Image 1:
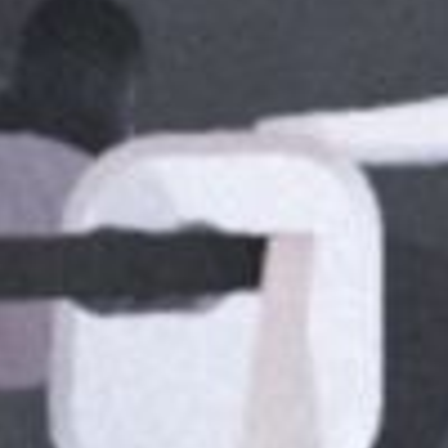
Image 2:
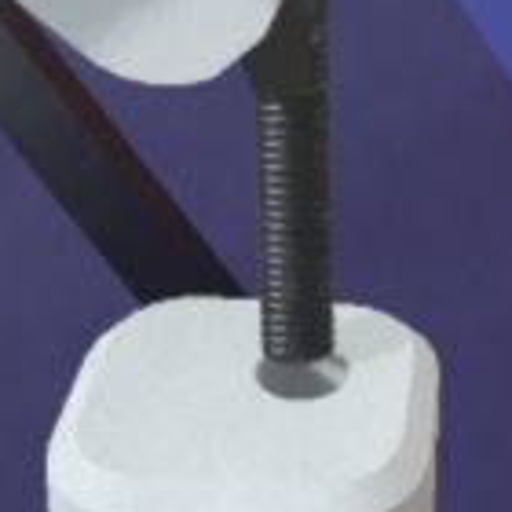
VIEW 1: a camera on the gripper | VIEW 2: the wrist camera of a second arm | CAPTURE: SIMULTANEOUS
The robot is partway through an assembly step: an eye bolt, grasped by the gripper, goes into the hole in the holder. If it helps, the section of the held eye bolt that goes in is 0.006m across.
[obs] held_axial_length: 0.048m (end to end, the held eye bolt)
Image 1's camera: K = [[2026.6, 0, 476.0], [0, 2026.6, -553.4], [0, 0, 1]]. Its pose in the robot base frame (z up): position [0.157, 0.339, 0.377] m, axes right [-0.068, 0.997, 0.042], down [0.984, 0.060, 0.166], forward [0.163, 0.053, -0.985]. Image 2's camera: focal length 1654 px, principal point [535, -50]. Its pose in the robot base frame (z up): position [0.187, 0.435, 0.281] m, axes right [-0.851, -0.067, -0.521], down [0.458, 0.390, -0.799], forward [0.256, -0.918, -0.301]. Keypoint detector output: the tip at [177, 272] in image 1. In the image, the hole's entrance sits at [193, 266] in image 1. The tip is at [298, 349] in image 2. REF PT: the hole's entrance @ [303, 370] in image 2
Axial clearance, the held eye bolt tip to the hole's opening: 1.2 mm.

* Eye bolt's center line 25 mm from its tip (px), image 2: [290, 50]
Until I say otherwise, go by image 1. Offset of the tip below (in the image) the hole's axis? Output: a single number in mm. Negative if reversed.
1
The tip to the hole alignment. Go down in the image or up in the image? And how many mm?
Up, 1 mm
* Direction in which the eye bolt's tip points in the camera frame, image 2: [-0.01, 0.96, 0.27]
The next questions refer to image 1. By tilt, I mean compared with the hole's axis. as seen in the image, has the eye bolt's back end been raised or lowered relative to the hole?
it's been lowered.
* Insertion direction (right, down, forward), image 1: [-0.05, 0.42, 0.91]
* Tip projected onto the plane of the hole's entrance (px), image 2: [298, 361]
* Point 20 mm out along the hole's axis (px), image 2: [302, 147]
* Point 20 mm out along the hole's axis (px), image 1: [173, 251]
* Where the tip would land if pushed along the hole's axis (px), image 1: [178, 273]
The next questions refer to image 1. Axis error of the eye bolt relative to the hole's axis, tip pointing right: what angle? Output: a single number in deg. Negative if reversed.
6
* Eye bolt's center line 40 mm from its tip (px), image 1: [53, 268]
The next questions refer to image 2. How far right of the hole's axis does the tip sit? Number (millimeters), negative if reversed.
0
